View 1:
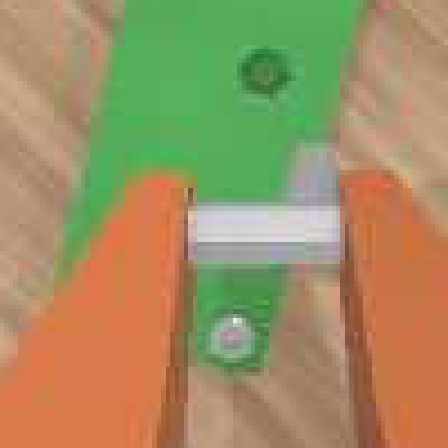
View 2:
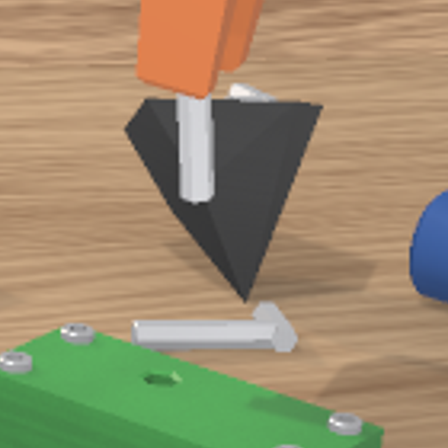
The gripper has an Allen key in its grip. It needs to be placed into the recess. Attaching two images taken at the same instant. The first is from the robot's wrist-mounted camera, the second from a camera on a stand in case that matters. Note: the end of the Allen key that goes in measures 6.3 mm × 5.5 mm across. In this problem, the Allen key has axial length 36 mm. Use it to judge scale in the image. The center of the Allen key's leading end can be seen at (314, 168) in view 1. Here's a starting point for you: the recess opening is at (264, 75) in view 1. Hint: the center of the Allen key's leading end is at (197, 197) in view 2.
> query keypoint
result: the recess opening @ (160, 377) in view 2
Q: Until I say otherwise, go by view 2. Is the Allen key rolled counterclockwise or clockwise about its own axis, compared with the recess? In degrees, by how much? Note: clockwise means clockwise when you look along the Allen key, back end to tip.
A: 16 degrees counterclockwise
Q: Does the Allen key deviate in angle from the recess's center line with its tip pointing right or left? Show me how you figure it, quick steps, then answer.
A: Tip at (197, 197)
10 mm back along its center line: (196, 147)
If it were straight, that would be at (202, 146)
The difference has a component of 6.5 px left
At about 5.4 px/mm, that's 6.5 / 5.4 = 1.2 mm
Its back end leans asin(1.2 / 10) = 7° that way, so its tip points right
Answer: right
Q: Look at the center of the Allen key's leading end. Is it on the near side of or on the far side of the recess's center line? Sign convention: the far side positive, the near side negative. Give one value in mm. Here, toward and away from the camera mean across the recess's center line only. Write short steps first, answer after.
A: View 2: tip at (197, 197), recess at (160, 377)
View 1: tip at (314, 168), recess at (264, 75)
Let g be the gap along the axis, d the offset away from view 2's camera, and s the offset to the right in view 2
s ≈ 3.8 mm
In view 2 it looks 34.4 mm out along the axis: 0.92 g + 0.39 d = 34.4
In view 1 it looks 4.3 mm across the axis (right is positive): 0.99 d + 0.16 s = 4.3
Solving: g = 35.8 mm, d = 3.7 mm
Answer: 3.7
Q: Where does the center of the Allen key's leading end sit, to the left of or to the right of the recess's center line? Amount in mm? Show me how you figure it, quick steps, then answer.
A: Tip at (197, 197), recess at (160, 377)
Gap along the axis ≈ 35.7 mm
Pushed straight in, it lands at (181, 372)
Its miss has a component of 19.9 px right
Scale that way ≈ 5.21 px/mm
Offset = 19.9 / 5.21 = 3.8 mm
Answer: 3.8 mm right
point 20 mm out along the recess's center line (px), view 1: (269, 112)
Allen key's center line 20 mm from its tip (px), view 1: (311, 204)
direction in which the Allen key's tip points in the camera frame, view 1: [0.04, -0.11, 0.99]
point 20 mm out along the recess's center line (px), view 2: (169, 280)
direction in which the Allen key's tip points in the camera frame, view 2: [-0.02, 0.88, 0.48]
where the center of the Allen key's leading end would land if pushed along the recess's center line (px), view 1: (298, 93)
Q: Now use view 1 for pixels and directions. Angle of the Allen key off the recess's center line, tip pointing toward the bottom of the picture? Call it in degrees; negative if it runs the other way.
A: 6
